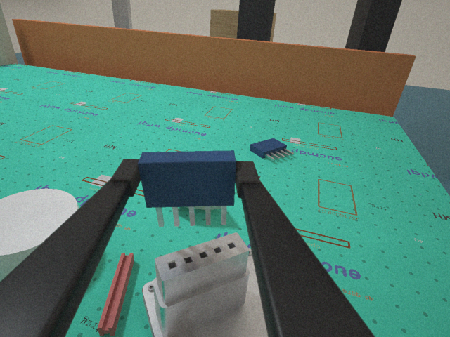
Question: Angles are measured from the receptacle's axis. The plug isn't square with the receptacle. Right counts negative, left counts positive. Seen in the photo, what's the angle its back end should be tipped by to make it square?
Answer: -3°
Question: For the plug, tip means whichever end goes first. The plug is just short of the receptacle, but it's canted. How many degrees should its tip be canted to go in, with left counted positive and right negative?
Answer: +3°
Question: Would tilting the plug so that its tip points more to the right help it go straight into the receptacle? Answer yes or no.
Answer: no
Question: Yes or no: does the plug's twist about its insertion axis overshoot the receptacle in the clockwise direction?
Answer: Yes
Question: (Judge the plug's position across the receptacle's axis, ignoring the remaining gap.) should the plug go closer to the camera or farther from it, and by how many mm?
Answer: closer to the camera, 11 mm
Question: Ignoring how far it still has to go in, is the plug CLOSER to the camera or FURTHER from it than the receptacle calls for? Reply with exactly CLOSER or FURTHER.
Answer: FURTHER
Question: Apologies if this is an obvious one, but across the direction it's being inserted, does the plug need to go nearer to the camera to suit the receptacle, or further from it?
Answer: nearer
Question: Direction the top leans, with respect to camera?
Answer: Toward the camera.
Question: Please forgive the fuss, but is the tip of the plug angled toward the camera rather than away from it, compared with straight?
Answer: No
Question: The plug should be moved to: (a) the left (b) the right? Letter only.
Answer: b
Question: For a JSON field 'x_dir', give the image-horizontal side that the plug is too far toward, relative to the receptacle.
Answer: left
